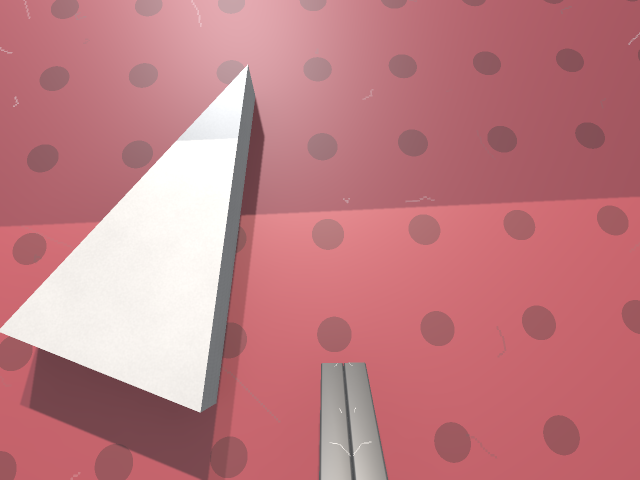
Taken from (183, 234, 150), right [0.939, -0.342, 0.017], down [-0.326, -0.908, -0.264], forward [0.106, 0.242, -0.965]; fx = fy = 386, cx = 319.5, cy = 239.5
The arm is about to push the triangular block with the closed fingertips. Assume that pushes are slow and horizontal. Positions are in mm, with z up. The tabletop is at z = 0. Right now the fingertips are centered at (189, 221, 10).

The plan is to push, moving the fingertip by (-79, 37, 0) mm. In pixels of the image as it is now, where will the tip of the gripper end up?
(90, 354)

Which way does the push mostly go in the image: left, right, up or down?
left

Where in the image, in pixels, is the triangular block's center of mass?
(165, 259)

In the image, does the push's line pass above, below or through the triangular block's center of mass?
Below it

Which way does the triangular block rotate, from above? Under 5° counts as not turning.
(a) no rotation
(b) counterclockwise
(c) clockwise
c
